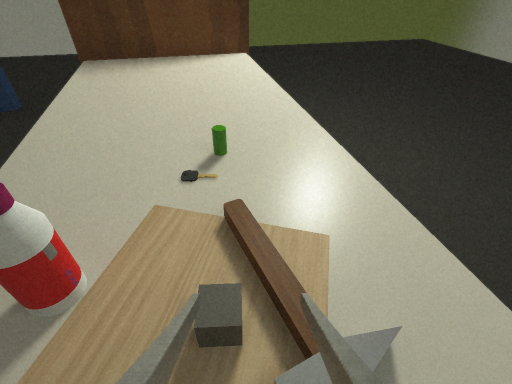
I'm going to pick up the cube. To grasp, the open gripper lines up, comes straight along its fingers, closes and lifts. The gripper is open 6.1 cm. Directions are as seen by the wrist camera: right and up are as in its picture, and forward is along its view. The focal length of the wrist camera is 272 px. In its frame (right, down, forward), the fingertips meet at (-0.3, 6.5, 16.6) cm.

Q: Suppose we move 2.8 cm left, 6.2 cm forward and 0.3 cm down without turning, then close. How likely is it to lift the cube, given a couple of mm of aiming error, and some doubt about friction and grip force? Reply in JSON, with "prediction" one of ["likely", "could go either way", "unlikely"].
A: {"prediction": "unlikely"}

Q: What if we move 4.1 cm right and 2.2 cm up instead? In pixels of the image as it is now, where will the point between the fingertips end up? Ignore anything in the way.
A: (317, 263)

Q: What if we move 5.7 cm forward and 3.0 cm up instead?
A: (251, 235)

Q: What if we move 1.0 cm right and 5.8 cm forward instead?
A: (263, 271)

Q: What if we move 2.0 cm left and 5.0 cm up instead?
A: (217, 217)

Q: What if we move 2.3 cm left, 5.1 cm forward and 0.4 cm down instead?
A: (222, 278)

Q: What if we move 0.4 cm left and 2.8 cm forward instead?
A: (245, 283)

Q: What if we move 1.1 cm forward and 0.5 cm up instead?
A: (251, 284)

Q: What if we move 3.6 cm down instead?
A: (250, 358)
